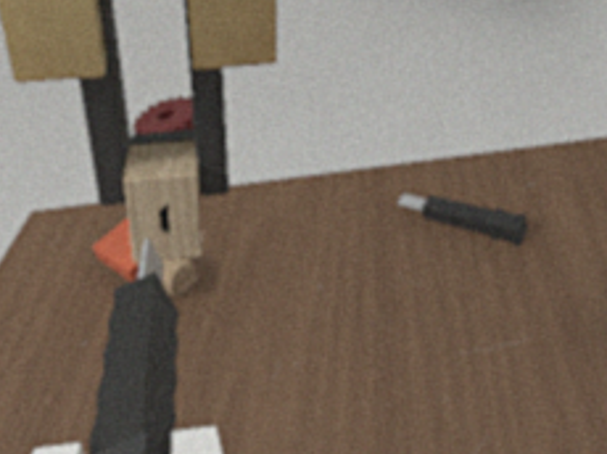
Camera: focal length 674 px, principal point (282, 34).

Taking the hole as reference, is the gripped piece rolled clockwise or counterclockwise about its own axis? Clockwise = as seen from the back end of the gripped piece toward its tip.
counterclockwise

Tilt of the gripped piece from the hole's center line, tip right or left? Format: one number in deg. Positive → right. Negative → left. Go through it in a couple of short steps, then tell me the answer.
Tip at (151, 252)
30 mm back along its center line: (141, 360)
If it were straight, that would be at (143, 360)
The difference has a component of 2.2 px left
At about 6.1 px/mm, that's 2.2 / 6.1 = 0.4 mm
Its back end leans asin(0.4 / 30) = 1° that way, so its tip points right
Final answer: 1

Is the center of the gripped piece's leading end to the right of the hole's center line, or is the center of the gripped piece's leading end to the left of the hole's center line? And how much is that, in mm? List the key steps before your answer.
Tip at (151, 252), hole at (164, 219)
Gap along the axis ≈ 11.9 mm
Pushed straight in, it lands at (154, 220)
Its miss has a component of 10.0 px left
Scale that way ≈ 4.49 px/mm
Offset = 10.0 / 4.49 = 2.2 mm
Final answer: left, 2.2 mm

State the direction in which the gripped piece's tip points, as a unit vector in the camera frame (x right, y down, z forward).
[-0.13, -0.30, 0.95]

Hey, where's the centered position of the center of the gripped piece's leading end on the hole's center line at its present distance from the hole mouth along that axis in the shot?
(162, 251)
